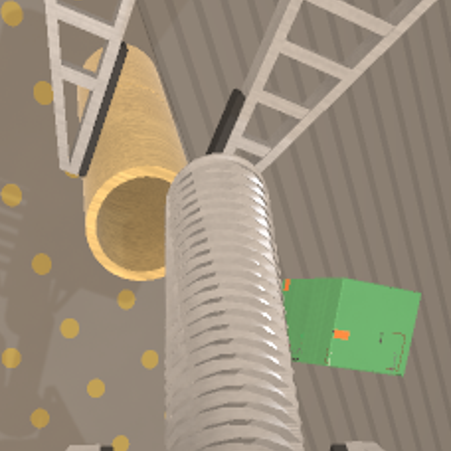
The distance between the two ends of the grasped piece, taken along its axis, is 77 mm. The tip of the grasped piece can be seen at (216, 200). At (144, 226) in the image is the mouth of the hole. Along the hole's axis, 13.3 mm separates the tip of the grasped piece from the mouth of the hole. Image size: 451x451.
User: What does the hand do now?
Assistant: Tilt the grasped piece's back end 8 deg right and 6 deg toward the camera, pivoting on its leading end. Shift the grasped piece 12 mm left and 6 mm away from the camera. Then push it straight in.
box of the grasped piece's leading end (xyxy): [169, 154, 263, 241]
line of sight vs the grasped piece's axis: 31 deg
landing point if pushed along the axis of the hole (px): (204, 167)
